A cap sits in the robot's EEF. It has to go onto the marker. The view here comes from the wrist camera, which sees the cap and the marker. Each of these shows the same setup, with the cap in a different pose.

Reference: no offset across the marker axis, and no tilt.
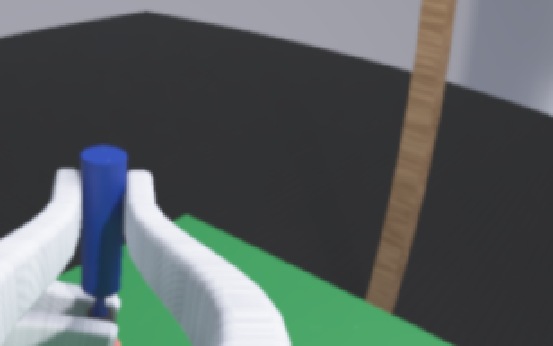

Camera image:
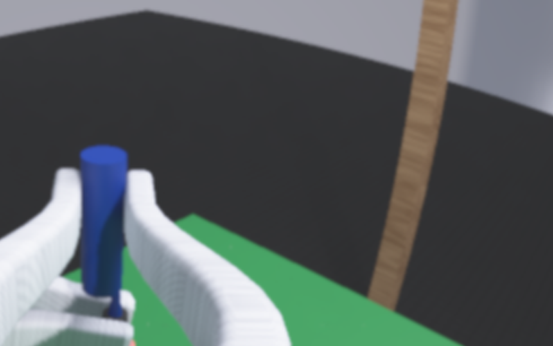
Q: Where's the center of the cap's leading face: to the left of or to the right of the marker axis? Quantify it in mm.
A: 4 mm left
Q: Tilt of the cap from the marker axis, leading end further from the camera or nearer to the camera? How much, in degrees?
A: 0°
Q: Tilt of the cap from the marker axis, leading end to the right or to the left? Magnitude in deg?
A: 1° right
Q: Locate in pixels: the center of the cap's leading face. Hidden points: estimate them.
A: [101, 287]
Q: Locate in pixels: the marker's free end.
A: [116, 291]

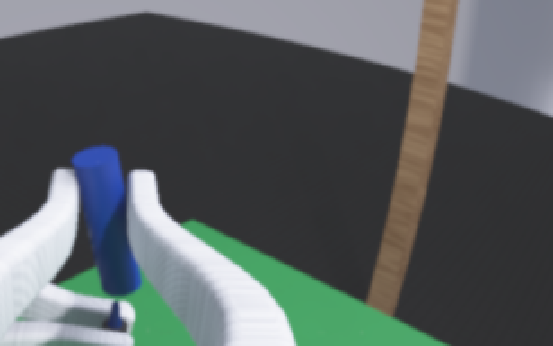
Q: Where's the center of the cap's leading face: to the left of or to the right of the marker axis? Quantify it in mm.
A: 1 mm right
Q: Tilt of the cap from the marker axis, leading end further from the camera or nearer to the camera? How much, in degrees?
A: 2° further
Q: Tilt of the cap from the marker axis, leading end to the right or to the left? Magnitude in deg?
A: 12° right
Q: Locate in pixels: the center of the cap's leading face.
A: [121, 284]
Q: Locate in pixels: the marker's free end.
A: [116, 303]

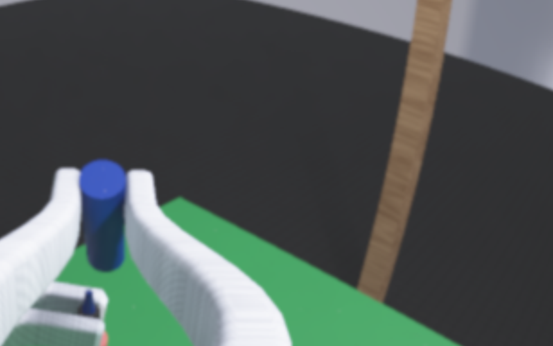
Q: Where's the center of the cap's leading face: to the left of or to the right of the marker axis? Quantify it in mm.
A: 5 mm right
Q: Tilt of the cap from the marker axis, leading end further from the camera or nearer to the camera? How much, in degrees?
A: 26° further
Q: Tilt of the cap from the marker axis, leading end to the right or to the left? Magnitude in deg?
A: 3° right
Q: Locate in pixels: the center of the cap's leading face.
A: [105, 255]
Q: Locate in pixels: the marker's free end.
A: [89, 291]

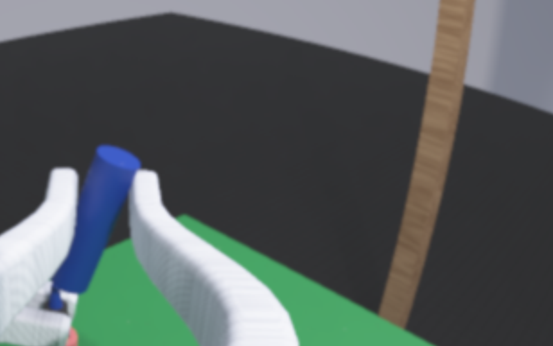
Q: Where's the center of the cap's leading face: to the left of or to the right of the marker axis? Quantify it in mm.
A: 4 mm right
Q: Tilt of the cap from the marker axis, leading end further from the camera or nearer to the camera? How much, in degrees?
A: 1° further
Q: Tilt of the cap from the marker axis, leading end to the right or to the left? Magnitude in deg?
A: 19° left
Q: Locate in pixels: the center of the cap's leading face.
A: [68, 282]
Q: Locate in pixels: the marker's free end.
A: [55, 284]

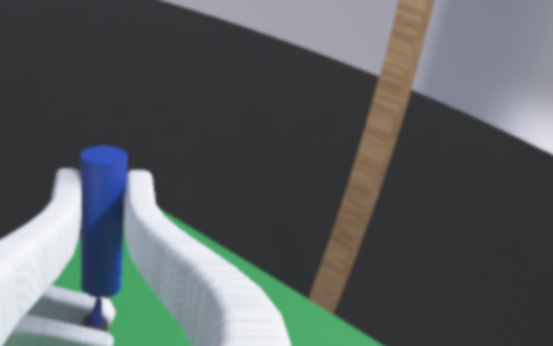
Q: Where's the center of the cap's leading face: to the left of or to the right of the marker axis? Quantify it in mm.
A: 0 mm
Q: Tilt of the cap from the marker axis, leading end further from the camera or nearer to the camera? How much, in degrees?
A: 2° nearer
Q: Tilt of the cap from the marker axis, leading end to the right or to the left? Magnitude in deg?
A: 7° right
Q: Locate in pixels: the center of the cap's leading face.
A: [100, 287]
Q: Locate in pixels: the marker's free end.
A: [99, 301]
